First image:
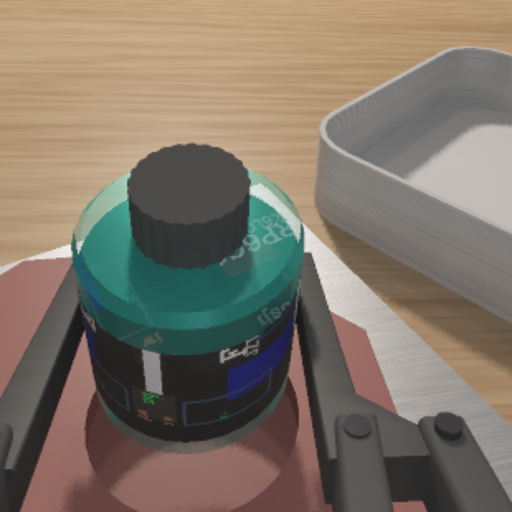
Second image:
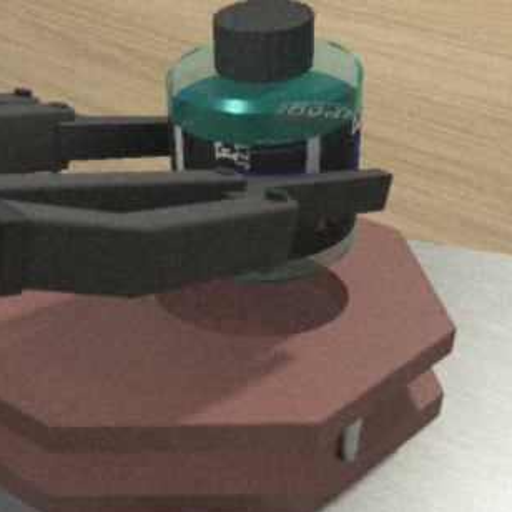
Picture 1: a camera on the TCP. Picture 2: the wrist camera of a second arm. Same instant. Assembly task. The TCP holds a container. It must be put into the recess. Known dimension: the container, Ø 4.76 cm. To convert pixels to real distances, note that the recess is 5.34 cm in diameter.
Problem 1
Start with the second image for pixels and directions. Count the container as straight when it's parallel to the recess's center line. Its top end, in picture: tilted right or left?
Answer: left
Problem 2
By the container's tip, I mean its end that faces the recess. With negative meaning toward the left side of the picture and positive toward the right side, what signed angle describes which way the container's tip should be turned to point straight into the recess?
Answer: -4°
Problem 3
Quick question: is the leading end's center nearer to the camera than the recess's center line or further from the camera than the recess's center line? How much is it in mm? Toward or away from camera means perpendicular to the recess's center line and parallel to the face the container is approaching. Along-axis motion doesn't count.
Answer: 3 mm further
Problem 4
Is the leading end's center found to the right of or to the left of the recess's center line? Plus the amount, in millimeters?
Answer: 3 mm right
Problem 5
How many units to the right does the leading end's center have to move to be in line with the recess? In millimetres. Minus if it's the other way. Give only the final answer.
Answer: -3
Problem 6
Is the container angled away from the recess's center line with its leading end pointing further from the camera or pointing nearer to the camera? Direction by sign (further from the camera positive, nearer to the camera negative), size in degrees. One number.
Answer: +5
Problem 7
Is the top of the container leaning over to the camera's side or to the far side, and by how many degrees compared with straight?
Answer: To the camera's side, 5 degrees.
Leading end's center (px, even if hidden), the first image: [193, 361]
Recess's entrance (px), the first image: [194, 410]
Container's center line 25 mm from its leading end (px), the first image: [192, 296]
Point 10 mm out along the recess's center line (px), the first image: [193, 384]
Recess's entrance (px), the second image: [250, 288]
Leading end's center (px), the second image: [264, 240]
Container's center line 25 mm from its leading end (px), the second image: [264, 153]
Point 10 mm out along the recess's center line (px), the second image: [252, 255]
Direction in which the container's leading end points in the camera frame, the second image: [0.08, 0.79, 0.61]
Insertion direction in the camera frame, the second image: [-0.01, 0.84, 0.55]
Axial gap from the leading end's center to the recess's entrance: 13 mm
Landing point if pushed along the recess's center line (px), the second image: [260, 283]
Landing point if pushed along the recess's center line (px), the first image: [194, 395]
